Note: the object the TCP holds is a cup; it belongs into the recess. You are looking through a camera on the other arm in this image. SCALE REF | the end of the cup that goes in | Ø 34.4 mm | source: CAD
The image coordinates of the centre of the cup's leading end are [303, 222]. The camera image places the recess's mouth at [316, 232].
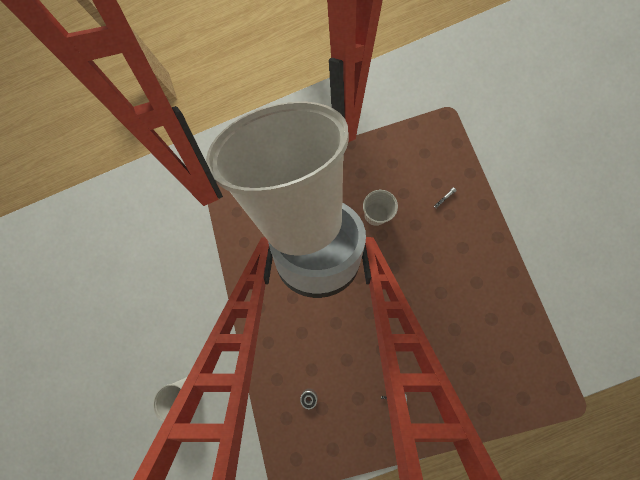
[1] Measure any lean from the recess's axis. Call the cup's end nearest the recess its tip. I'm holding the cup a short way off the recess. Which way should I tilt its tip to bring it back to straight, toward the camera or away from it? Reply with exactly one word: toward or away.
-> away

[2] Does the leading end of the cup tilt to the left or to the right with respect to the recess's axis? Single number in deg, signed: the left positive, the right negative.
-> -8

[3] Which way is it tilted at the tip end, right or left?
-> right

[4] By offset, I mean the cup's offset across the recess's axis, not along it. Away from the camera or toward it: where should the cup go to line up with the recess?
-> Toward it

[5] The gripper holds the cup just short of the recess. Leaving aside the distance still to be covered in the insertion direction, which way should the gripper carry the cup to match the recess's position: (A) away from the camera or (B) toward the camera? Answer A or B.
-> B
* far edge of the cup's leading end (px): [301, 195]
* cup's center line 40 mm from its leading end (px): [276, 142]
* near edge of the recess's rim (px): [320, 269]
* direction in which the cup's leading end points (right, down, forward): [0.16, 0.57, 0.81]
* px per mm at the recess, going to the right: 2.2
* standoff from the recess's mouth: 6 mm
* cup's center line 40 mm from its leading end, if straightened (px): [294, 143]
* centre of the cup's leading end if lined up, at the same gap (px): [316, 224]
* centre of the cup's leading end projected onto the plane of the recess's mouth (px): [304, 230]
